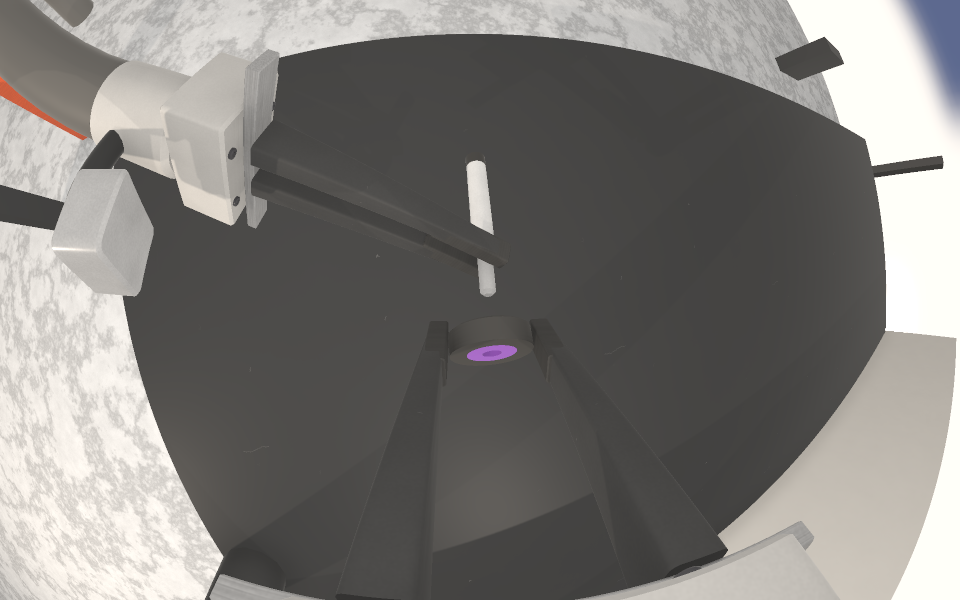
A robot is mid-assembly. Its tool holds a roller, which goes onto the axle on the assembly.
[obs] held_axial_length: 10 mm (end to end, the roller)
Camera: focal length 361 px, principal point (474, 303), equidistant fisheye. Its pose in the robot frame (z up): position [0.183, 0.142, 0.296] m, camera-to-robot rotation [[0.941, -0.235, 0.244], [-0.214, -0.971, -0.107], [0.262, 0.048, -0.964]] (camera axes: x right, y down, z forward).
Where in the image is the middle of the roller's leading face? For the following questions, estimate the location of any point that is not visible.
(489, 331)

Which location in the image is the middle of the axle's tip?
(488, 295)

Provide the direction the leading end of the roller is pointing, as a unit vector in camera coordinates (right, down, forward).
[-0.11, -0.90, 0.42]

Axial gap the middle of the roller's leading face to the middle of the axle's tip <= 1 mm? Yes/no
No

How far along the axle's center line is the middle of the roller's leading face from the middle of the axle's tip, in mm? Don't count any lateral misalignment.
19.6 mm

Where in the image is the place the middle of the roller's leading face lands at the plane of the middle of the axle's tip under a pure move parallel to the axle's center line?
(485, 289)

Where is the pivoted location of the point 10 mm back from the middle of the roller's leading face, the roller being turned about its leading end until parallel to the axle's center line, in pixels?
(491, 353)

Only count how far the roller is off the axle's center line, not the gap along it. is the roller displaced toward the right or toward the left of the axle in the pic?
toward the left

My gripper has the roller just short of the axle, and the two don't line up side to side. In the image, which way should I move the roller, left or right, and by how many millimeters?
Right, 1.1 mm

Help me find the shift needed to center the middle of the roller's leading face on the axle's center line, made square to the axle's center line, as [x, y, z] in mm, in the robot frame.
[2.2, -3.0, -4.7]

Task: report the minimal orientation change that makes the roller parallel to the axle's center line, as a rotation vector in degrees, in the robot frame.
[2, -1, -2]

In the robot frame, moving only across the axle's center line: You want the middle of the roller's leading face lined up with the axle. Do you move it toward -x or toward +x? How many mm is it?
+x, 2.2 mm

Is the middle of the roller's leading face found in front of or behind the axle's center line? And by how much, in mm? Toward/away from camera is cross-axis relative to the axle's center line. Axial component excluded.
In front, 5.9 mm

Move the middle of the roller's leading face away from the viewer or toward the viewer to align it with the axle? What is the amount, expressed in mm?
Away, 5.9 mm

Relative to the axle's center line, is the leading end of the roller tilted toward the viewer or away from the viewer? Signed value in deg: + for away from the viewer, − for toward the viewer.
2

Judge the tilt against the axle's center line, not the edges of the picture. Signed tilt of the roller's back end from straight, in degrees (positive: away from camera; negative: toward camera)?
-2°
